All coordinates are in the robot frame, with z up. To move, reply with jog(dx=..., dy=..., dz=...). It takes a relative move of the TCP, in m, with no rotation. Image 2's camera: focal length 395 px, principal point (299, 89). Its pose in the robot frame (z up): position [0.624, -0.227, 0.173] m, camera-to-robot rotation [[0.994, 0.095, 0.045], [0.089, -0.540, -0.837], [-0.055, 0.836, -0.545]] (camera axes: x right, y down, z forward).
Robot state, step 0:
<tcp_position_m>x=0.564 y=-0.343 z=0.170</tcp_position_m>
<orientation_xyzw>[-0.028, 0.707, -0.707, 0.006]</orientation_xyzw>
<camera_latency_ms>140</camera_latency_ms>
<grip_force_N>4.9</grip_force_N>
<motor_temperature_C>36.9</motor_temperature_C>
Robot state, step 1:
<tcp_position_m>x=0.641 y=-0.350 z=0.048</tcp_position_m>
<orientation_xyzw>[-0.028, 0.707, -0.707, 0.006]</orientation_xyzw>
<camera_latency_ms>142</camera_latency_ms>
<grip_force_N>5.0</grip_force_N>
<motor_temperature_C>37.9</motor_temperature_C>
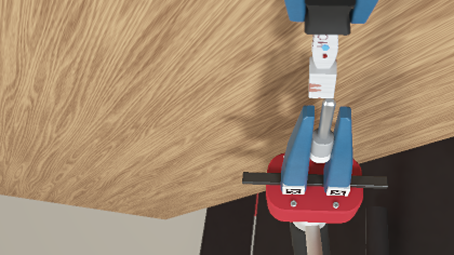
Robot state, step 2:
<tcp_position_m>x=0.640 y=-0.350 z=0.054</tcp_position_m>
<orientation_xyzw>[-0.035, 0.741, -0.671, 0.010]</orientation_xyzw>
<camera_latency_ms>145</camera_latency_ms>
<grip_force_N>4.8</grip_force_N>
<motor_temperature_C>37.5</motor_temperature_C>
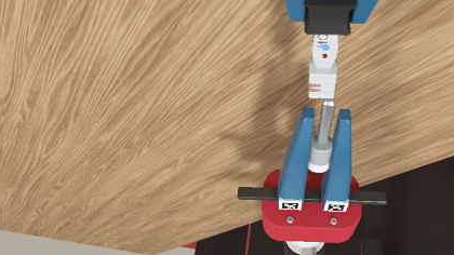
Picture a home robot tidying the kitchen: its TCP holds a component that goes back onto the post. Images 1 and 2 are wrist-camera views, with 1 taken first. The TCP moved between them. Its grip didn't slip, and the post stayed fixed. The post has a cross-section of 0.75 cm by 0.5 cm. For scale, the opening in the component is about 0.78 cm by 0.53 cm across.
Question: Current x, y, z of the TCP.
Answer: x=0.640 y=-0.350 z=0.054
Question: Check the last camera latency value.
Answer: 145 ms
